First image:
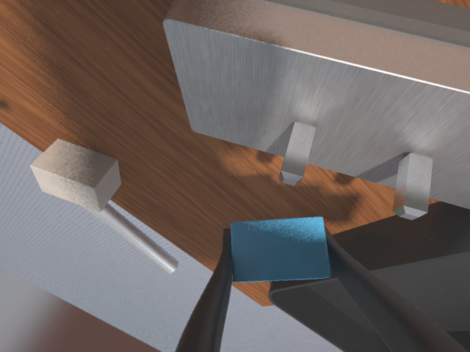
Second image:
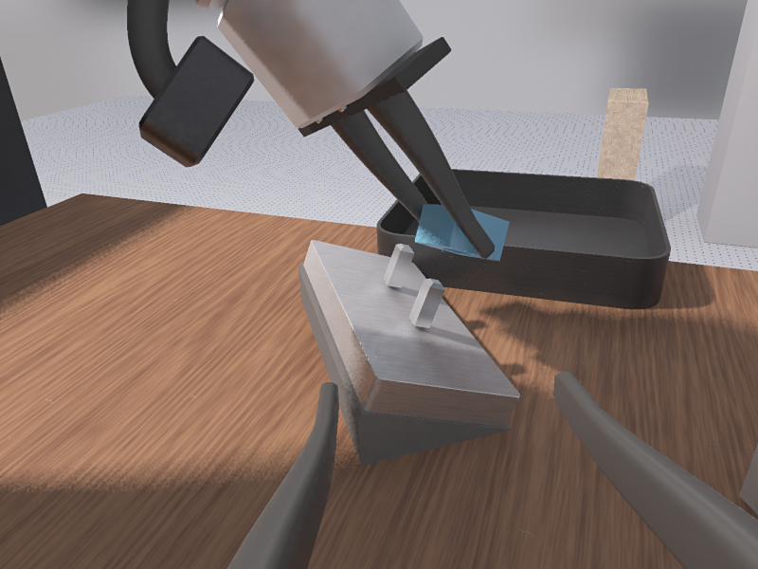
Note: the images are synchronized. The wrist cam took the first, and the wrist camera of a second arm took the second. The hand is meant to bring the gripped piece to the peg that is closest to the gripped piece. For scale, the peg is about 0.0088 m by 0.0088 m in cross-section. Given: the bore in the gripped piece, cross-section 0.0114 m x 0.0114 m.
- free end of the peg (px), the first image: (289, 182)
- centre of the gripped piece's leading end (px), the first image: (275, 227)
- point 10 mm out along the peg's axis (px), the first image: (282, 205)
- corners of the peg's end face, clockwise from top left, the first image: (284, 178), (296, 181), (294, 186), (282, 182)
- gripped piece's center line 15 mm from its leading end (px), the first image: (279, 267)
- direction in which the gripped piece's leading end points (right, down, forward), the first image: [-0.04, -0.94, 0.33]
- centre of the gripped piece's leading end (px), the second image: (456, 251)
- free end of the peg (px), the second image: (435, 281)
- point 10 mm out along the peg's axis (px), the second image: (443, 263)
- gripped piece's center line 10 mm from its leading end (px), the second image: (461, 231)
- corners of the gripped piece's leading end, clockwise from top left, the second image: (413, 241), (449, 246), (501, 261), (462, 255)
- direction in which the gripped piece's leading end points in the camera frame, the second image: [-0.23, 0.97, 0.03]
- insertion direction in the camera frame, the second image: [-0.33, 0.88, 0.34]
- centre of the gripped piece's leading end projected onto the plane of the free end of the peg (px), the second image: (443, 283)
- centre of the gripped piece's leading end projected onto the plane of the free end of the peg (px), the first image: (287, 185)
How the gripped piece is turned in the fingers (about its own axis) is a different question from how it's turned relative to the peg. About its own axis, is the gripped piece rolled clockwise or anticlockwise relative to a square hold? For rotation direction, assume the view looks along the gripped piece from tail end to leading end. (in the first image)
anticlockwise
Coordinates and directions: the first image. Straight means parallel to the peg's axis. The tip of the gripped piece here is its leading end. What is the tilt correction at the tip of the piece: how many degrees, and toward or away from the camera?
3° away from the camera
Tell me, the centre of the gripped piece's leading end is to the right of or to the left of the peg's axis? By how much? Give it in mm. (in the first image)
left, 0.4 mm
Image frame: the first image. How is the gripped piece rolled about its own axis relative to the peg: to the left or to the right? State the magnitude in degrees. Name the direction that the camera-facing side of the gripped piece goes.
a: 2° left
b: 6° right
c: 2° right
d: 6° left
d
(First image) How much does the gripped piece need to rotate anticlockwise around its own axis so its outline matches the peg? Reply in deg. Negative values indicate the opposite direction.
-6
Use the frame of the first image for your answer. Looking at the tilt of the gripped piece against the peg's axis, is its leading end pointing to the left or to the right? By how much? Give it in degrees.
left, 20°
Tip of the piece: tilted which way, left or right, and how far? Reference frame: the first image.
20° to the left
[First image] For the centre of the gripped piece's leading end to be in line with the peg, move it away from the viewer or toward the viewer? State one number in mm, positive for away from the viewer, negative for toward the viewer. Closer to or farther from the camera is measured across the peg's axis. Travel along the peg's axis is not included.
-4.2
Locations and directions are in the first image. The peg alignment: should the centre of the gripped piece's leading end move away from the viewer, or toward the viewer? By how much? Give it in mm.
toward, 4.2 mm
